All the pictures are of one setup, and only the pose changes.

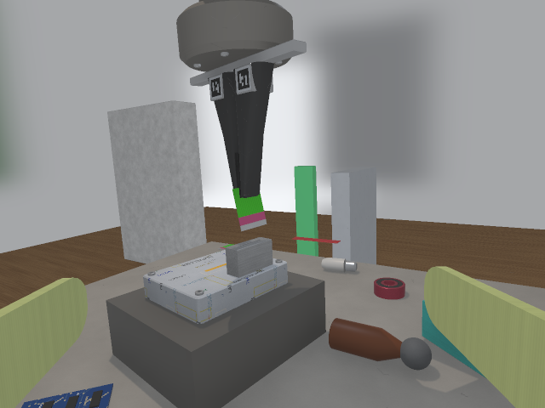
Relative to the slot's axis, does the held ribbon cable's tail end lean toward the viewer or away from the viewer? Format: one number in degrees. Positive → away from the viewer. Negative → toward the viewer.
7.0

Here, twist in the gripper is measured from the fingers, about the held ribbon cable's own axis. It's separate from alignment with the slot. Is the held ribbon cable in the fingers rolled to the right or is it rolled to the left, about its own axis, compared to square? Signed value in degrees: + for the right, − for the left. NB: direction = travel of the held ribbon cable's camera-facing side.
0.3

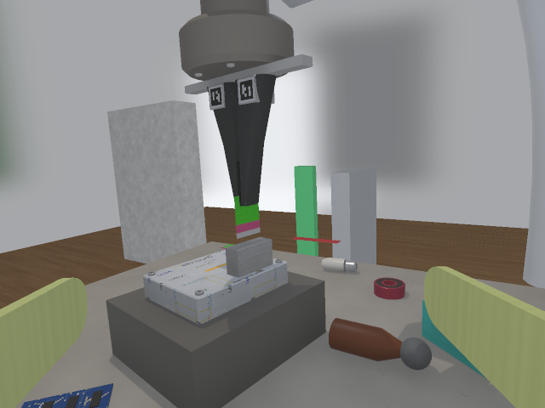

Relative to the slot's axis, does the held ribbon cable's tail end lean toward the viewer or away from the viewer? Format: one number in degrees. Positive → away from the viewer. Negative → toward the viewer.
0.0

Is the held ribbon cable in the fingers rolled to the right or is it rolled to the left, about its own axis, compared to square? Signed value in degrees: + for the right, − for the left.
0.0

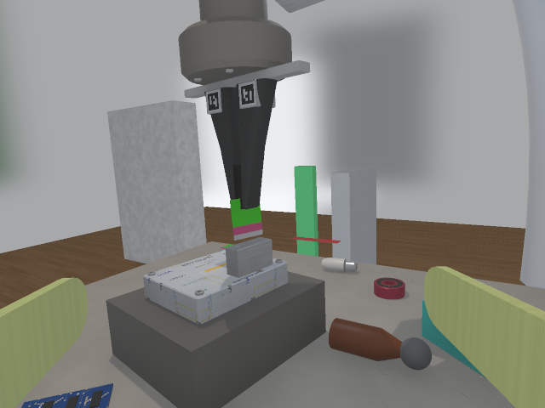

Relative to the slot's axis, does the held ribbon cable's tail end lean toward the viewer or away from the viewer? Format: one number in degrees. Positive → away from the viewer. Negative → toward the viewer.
-2.0

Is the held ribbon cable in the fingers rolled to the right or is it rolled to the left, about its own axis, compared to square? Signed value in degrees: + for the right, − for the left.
-20.1

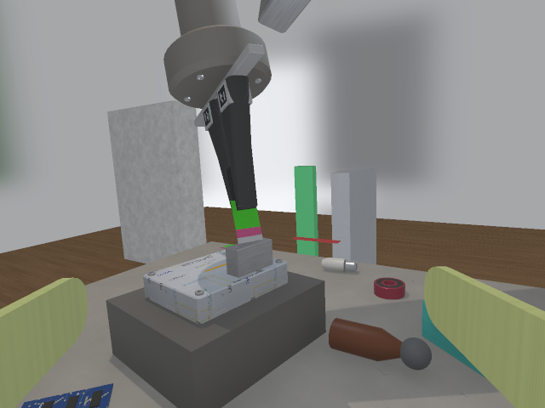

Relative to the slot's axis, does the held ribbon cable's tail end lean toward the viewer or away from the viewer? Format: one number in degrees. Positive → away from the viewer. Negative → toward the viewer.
15.7

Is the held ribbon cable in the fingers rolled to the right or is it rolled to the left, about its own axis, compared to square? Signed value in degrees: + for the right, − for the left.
16.7

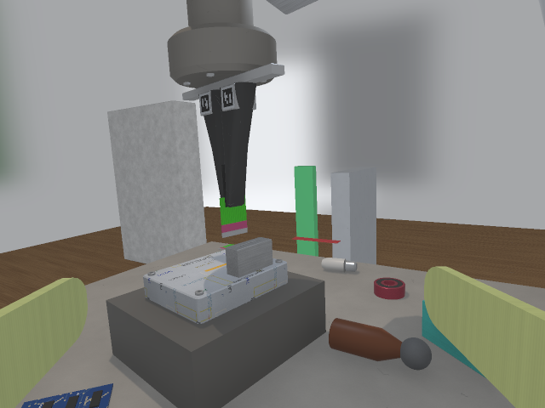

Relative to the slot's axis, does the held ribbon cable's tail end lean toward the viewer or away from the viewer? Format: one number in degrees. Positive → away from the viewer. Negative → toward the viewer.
0.0

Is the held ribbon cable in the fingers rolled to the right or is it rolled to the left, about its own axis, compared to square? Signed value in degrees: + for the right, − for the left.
0.0

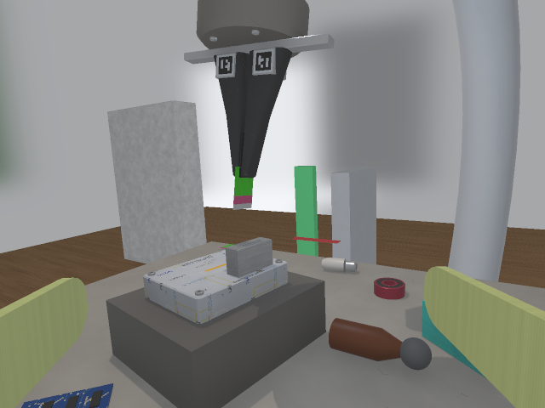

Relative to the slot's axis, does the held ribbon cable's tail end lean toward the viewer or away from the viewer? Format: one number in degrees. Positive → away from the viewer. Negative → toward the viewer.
2.8

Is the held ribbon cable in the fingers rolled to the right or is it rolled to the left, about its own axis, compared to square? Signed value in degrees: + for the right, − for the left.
0.0
